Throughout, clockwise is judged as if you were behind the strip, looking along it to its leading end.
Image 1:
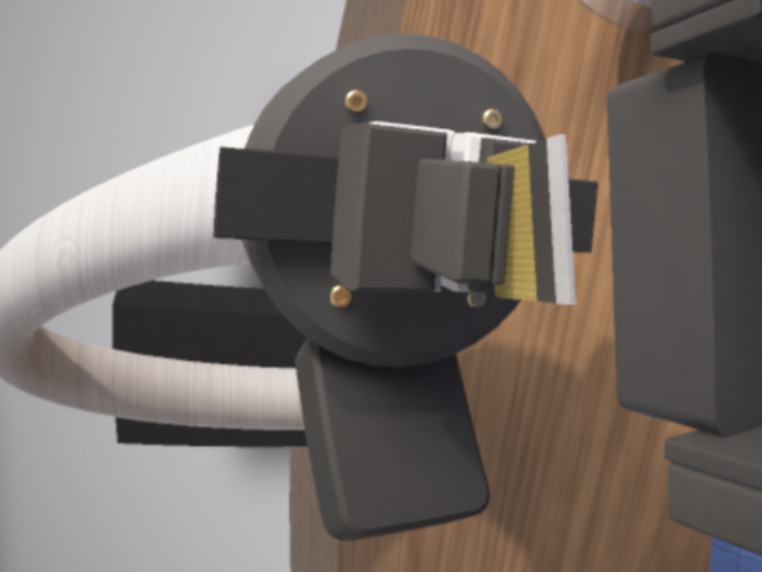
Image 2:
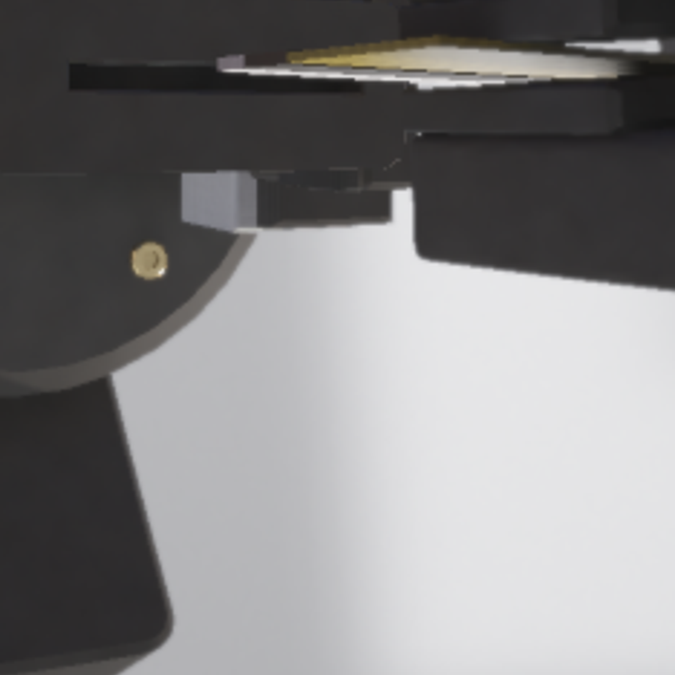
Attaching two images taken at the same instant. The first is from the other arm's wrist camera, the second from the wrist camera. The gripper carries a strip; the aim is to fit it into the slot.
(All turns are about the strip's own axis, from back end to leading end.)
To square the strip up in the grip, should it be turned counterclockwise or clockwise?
Counterclockwise
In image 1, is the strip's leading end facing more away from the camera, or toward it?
Toward
